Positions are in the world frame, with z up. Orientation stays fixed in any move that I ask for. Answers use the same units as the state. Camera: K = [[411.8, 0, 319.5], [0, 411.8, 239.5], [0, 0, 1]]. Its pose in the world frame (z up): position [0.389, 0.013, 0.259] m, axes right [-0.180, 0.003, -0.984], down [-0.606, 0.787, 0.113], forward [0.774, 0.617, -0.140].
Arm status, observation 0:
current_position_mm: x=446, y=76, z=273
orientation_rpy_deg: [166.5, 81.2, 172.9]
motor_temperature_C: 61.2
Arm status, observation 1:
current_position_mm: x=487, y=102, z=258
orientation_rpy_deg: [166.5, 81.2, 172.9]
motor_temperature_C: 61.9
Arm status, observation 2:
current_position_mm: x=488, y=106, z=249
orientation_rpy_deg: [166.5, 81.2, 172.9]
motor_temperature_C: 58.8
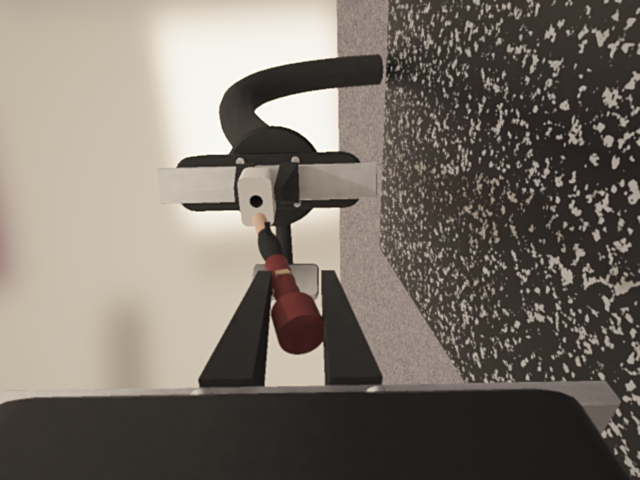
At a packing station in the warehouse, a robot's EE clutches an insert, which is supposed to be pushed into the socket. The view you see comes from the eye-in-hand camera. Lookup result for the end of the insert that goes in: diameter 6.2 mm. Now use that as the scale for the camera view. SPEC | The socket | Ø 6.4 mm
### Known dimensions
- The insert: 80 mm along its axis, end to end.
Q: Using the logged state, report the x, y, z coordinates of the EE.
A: x=488, y=106, z=249
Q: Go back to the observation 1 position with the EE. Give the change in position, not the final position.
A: x=-1, y=-4, z=9
